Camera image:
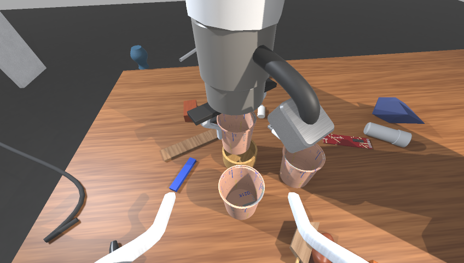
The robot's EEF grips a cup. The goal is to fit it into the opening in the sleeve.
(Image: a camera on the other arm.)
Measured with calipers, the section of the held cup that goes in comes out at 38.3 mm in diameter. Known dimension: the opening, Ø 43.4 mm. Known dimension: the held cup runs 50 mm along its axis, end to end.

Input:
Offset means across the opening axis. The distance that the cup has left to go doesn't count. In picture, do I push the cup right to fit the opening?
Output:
Yes
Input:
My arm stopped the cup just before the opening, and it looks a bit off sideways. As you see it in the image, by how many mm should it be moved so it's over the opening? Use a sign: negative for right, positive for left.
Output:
-4.7 mm
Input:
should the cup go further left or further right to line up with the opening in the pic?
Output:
further right
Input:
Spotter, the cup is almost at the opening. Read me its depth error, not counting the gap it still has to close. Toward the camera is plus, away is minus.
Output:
-8.4 mm
